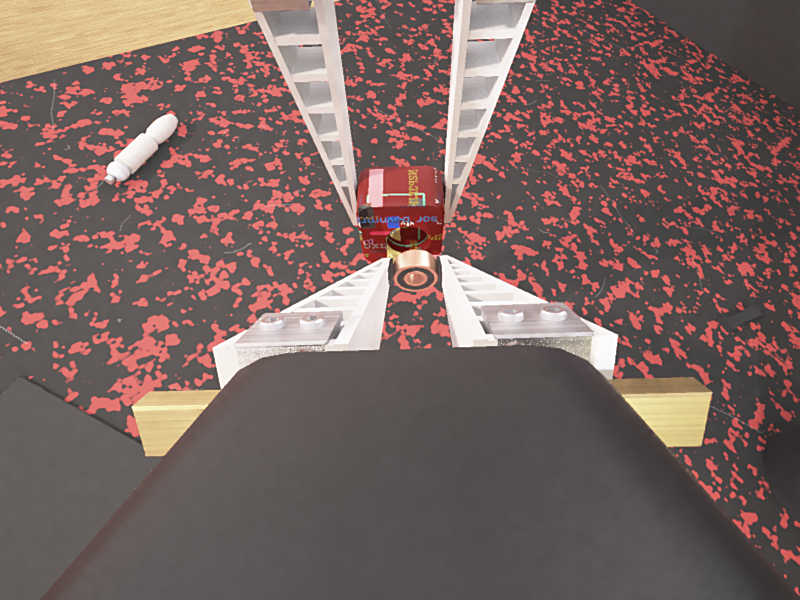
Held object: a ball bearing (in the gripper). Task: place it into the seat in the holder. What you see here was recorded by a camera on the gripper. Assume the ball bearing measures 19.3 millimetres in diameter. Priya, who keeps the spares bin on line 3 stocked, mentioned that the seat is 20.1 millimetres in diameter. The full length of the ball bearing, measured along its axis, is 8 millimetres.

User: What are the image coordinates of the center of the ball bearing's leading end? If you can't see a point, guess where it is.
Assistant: (415, 264)
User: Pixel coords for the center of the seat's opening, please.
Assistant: (407, 241)
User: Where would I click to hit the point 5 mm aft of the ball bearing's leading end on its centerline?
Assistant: (415, 273)
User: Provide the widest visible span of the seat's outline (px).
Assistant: 42 px
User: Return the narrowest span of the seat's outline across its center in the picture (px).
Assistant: 27 px
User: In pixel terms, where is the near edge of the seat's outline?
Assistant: (407, 227)
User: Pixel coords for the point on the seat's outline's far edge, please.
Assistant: (408, 254)
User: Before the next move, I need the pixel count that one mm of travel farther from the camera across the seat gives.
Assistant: 1.3
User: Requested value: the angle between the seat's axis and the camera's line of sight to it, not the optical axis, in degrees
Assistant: 51°
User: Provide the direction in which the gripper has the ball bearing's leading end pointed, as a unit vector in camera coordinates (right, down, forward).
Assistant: [0.00, -0.82, 0.57]
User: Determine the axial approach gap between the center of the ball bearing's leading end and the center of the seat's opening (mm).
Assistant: 15.5 mm
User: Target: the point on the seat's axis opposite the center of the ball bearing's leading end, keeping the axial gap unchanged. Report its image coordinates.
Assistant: (408, 268)
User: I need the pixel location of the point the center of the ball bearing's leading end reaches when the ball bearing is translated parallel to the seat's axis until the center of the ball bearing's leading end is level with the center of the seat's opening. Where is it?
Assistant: (414, 237)
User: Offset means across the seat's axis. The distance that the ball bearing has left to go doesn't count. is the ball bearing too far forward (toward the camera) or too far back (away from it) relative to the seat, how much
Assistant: too far forward, 3.3 mm
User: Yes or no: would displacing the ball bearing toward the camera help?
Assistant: No
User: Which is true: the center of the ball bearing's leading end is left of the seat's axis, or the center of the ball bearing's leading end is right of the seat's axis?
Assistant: Right
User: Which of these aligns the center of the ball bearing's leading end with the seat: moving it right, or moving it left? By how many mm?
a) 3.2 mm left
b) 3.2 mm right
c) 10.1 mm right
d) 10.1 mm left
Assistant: a
